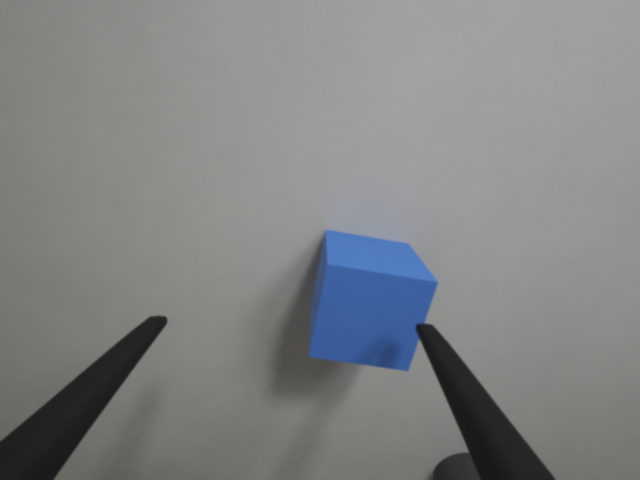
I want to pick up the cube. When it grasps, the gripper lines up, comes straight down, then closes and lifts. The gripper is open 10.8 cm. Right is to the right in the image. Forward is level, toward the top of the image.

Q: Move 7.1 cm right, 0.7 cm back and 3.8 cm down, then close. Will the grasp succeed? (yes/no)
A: no
